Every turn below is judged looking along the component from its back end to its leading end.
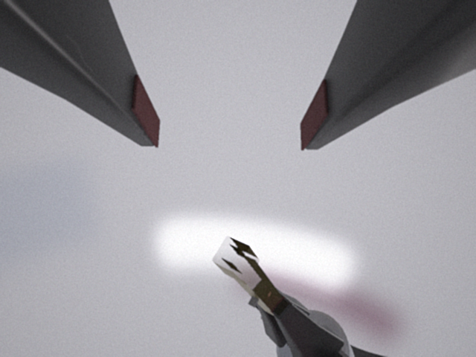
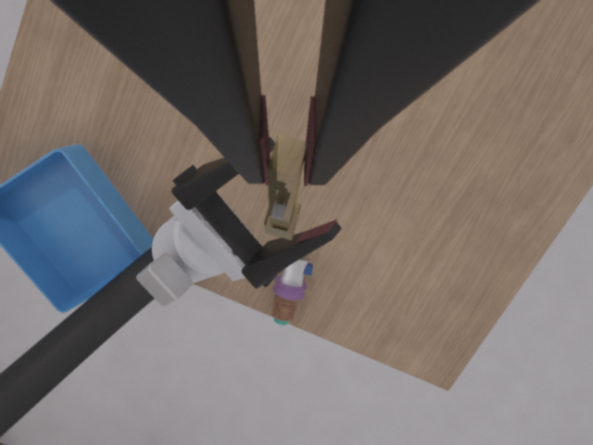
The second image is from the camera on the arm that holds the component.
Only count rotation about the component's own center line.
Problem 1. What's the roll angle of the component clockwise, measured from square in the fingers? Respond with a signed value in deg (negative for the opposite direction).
14

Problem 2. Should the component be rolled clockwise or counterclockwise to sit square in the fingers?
Counterclockwise
